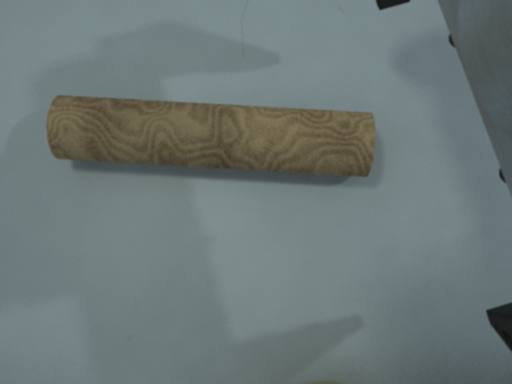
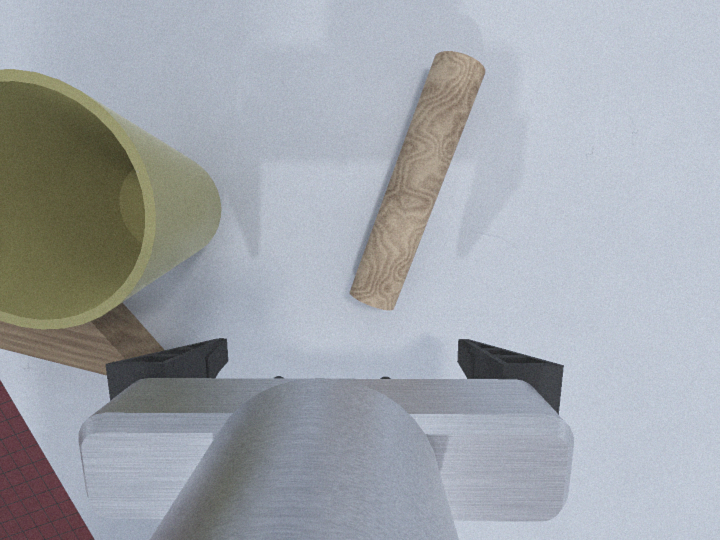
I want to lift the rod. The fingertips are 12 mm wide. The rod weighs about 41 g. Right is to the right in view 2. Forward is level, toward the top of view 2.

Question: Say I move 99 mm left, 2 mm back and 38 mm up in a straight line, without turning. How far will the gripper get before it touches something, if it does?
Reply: All the way
